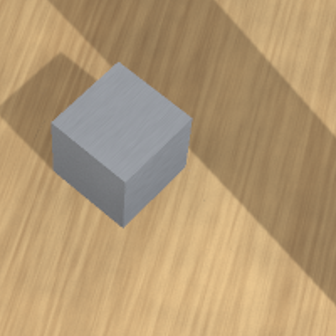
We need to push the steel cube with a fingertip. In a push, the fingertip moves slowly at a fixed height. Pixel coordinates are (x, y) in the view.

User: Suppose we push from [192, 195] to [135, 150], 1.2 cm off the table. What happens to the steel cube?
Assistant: It slides, and turns counterclockwise by about 20° (seen from above).
